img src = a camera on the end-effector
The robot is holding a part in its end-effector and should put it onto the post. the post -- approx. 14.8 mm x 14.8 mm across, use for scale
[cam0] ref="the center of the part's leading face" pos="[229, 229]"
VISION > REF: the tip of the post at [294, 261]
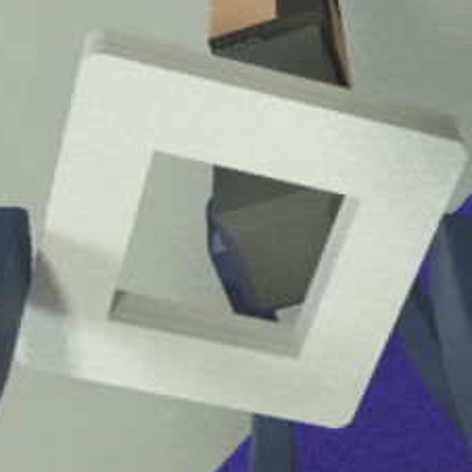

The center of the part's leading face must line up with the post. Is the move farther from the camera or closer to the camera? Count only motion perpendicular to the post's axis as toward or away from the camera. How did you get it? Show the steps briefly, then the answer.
Leading end at [229, 229], post at [294, 261]
Gap along the axis ≈ 2.9 mm
Pushed straight on, it lands at [229, 215]
Its miss has a component of 47.2 px closer to the camera
Scale that way ≈ 7.49 px/mm
Offset = 47.2 / 7.49 = 6.3 mm
Final answer: farther
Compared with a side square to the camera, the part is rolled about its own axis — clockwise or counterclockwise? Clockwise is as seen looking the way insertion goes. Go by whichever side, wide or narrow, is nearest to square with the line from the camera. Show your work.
Across its leading end, its midline runs from [51, 189] to [397, 267]
Square to the camera, that would run from [49, 235] to [408, 224]
So it's rolled about 17° clockwise
Final answer: clockwise
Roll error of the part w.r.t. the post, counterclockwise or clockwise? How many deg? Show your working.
Across its leading end, its midline runs from [51, 189] to [397, 267]
Matched to the post, that would run from [63, 279] to [402, 177]
So it's rolled about 35° clockwise
Final answer: 35° clockwise
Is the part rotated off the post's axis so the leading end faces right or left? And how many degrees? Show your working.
Leading end at [229, 229]
10 mm back along its center line: [230, 283]
If it were straight, that would be at [228, 283]
The difference has a component of 2.6 px right
At about 9.81 px/mm, that's 2.6 / 9.81 = 0.3 mm
Its tail end leans asin(0.3 / 10) = 2° that way, so its leading end points left
Final answer: 2° left
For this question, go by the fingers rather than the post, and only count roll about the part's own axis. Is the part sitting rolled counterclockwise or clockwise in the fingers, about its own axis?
clockwise
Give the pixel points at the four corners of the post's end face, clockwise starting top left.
[233, 236], [326, 209], [353, 285], [263, 309]
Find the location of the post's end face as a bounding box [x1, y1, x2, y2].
[233, 209, 353, 309]
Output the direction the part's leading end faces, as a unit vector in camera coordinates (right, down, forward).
[-0.03, -0.59, 0.81]
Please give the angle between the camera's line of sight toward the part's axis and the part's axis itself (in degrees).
33
